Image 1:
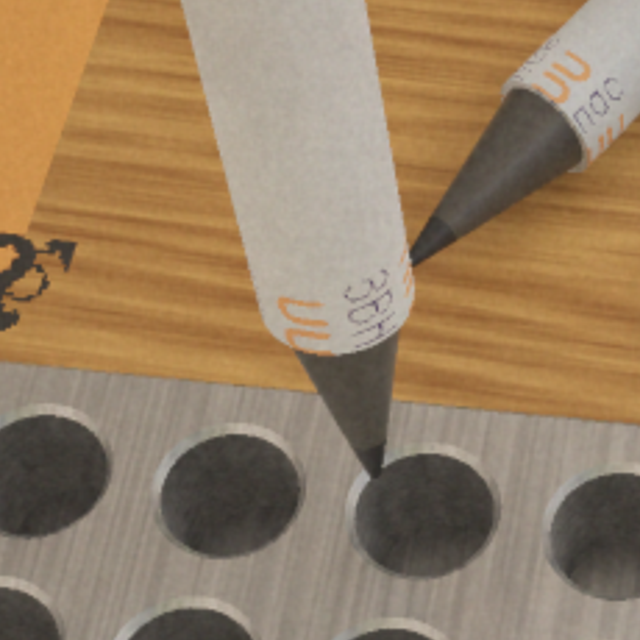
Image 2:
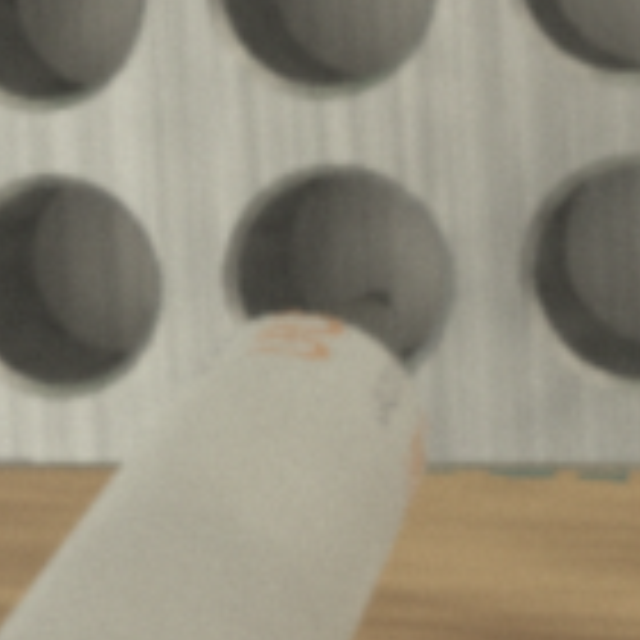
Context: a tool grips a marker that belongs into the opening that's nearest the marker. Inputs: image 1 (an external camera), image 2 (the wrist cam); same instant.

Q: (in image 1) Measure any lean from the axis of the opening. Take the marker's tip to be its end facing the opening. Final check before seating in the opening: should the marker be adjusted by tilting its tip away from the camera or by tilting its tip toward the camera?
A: It should be adjusted by tilting its tip 9° away from the camera.
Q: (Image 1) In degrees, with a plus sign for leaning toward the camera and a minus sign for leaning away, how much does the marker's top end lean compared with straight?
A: -9°
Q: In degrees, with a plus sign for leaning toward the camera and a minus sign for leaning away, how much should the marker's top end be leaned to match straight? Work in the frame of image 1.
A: +9°
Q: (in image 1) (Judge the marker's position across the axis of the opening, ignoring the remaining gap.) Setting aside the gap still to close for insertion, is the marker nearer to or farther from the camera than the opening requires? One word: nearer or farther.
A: farther
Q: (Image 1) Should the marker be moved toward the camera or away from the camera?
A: toward the camera
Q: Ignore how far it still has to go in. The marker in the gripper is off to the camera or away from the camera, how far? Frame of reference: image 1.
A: Away from the camera, 3 mm.
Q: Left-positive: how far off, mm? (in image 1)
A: 5 mm
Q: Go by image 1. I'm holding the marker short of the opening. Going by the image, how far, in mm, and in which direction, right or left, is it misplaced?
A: 5 mm, left
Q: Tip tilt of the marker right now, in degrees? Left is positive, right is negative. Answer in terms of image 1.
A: +3°
